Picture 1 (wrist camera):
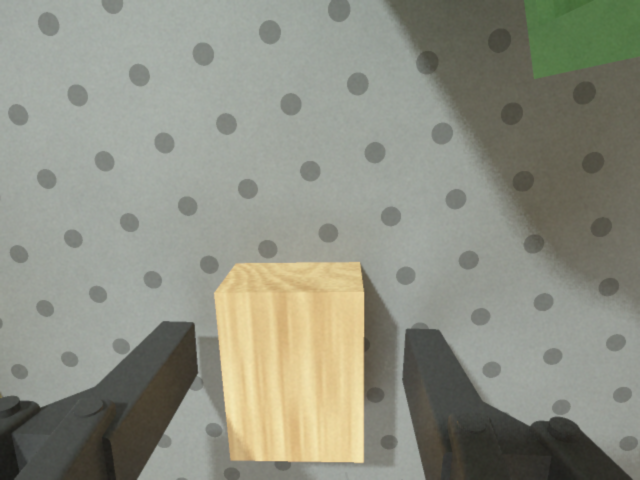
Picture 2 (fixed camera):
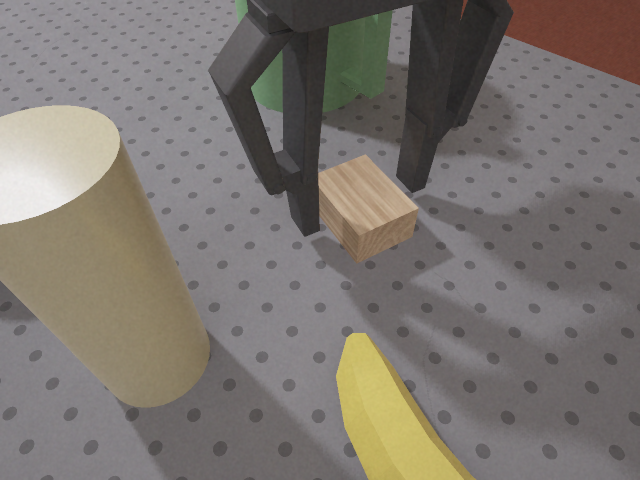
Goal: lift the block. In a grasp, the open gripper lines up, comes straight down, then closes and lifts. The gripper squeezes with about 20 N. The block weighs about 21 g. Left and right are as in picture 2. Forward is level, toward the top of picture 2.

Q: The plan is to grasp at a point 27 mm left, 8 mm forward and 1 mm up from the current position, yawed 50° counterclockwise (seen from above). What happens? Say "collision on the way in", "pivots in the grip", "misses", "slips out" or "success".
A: slips out
